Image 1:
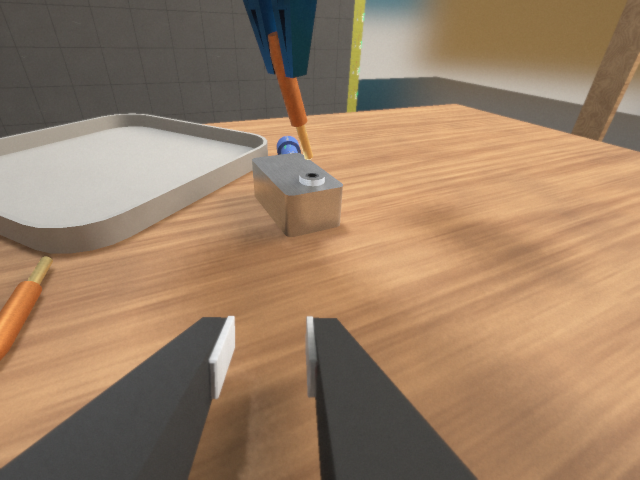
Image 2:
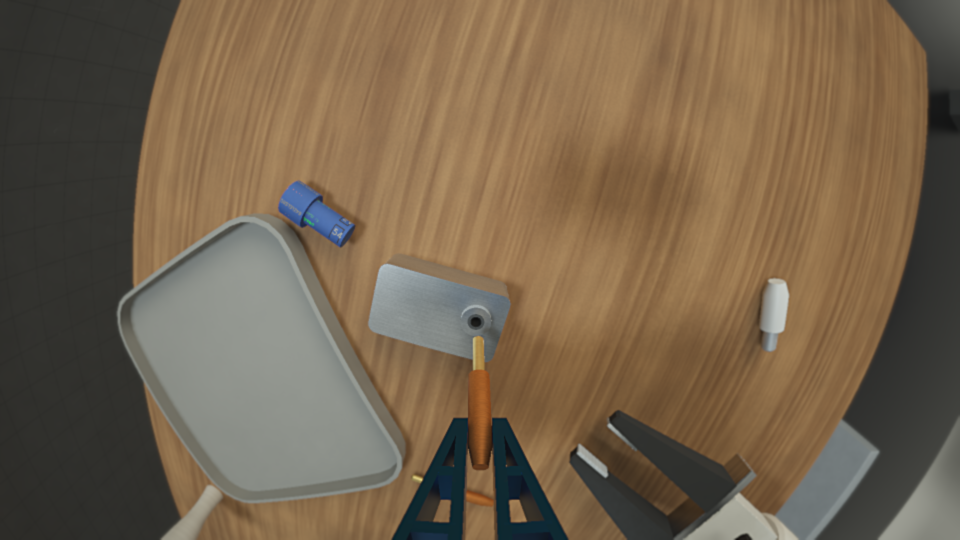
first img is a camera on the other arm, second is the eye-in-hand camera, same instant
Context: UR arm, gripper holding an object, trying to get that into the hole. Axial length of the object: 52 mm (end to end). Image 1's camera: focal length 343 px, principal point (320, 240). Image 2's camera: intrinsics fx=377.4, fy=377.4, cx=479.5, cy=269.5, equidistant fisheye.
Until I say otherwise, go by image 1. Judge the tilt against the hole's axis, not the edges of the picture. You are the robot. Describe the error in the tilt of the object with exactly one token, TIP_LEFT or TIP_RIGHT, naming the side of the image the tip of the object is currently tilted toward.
TIP_RIGHT
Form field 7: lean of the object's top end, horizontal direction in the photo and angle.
Left, 14°
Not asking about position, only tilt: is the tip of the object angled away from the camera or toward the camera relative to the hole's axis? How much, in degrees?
15 deg away
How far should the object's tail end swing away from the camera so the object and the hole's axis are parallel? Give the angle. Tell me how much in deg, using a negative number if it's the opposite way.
15
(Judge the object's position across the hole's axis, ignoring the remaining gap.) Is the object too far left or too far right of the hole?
left
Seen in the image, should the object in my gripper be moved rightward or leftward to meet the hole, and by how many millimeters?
Rightward, 1.6 mm
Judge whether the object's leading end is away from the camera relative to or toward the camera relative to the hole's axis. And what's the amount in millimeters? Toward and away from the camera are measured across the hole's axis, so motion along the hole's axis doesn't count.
2.7 mm toward
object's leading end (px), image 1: (309, 158)
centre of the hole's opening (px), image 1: (312, 175)
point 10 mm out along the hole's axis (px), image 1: (312, 155)
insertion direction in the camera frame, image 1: [-0.04, 0.84, 0.54]
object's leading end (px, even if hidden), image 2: (478, 338)
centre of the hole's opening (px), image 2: (475, 322)
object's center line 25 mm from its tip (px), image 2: (479, 392)
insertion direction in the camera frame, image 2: [0.00, -0.24, 0.97]
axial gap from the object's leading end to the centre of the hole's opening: 9.4 mm
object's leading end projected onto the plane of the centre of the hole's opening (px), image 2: (478, 329)
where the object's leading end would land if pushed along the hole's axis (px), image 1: (308, 177)
